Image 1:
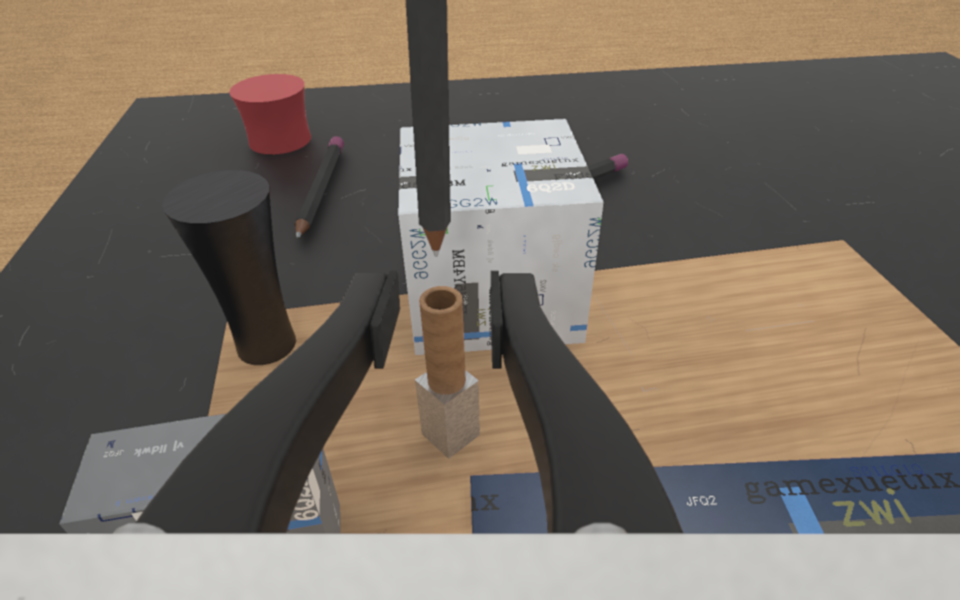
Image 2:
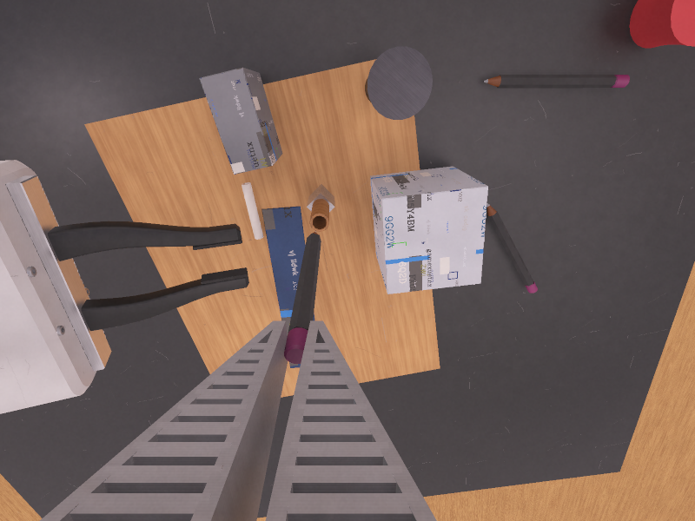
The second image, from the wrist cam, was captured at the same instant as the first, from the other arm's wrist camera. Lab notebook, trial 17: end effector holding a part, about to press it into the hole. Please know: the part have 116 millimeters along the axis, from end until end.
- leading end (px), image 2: (315, 232)
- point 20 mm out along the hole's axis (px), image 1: (436, 248)
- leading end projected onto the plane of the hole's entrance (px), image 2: (316, 222)

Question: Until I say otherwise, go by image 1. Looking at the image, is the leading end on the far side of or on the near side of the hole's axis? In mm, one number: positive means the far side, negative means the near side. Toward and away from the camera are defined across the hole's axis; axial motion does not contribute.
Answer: -2.3

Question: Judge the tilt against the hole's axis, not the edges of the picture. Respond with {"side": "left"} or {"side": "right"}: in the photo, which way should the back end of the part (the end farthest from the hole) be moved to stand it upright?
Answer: {"side": "left"}
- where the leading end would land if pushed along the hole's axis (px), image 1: (439, 303)
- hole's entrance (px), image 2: (319, 222)
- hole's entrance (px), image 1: (440, 298)

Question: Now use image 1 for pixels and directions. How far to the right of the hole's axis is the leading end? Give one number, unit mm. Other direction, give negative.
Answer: -0.3
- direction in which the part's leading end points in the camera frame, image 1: [-0.02, 0.75, 0.67]
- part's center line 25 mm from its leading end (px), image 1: (433, 183)
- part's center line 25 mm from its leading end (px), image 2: (312, 248)
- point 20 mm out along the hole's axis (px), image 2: (318, 232)
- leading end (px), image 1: (436, 256)
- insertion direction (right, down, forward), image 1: [0.02, 0.76, 0.65]

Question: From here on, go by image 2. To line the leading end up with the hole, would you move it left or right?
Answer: right

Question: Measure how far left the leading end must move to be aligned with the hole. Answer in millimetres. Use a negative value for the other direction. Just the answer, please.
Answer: -2.3

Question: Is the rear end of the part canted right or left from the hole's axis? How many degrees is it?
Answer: 1 deg left

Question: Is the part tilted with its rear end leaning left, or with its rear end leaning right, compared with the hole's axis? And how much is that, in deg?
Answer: 1 deg left
